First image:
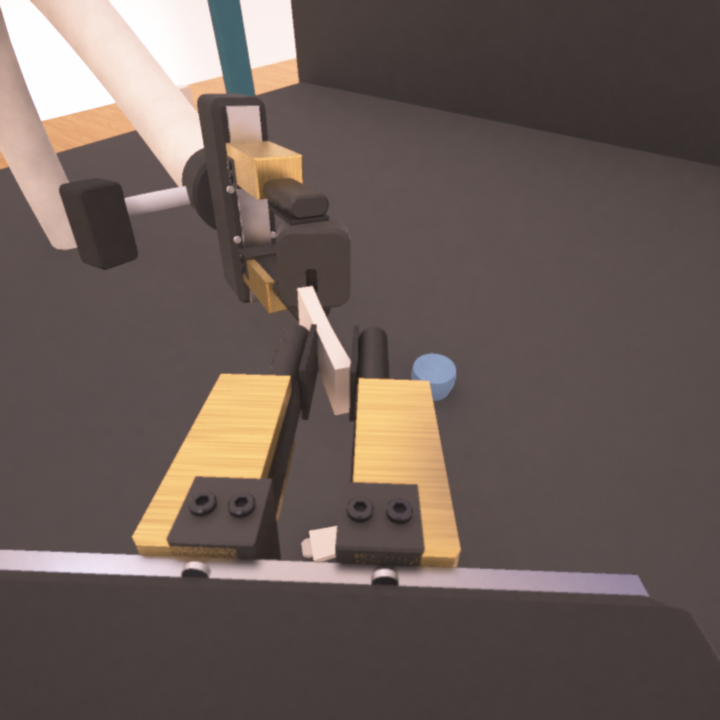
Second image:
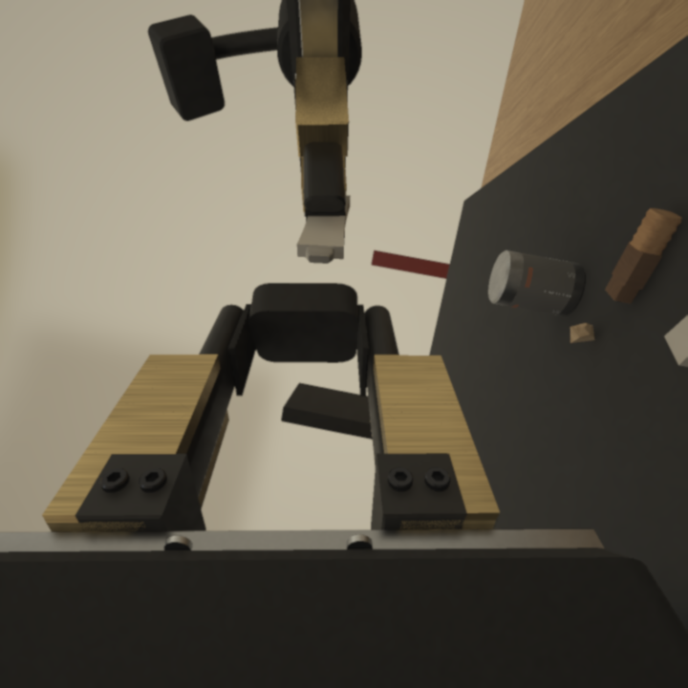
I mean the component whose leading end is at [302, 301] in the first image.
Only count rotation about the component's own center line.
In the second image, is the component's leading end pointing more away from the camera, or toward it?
toward
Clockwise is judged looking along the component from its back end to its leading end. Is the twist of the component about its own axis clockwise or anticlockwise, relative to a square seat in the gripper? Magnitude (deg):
clockwise, 1 degree
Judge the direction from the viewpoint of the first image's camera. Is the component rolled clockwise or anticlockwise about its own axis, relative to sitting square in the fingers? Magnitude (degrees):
clockwise, 1 degree
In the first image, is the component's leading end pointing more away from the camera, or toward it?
away
